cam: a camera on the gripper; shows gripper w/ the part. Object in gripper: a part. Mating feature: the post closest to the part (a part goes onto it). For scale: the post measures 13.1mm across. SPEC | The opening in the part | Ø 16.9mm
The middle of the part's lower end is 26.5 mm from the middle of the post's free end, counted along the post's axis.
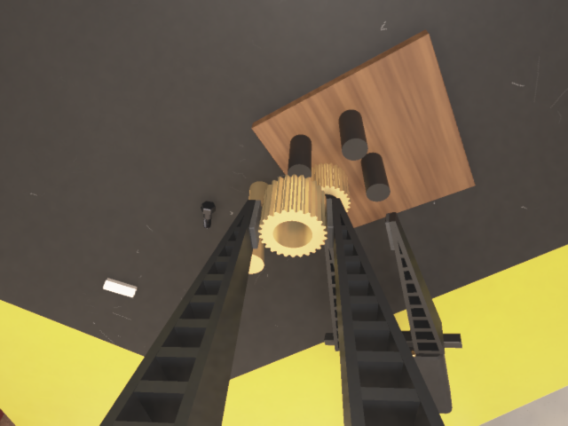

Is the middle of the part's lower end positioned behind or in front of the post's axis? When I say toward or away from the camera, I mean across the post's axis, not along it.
in front
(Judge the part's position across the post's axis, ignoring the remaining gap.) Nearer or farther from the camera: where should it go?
farther
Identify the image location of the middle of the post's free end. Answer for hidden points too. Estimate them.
[299, 174]
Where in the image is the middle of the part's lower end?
[294, 199]
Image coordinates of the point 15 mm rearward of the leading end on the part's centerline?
[293, 221]
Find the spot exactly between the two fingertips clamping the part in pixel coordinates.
[293, 209]
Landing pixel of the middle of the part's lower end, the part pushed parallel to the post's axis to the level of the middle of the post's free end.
[296, 166]
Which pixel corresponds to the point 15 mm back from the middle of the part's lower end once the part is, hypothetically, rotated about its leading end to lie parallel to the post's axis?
[293, 221]
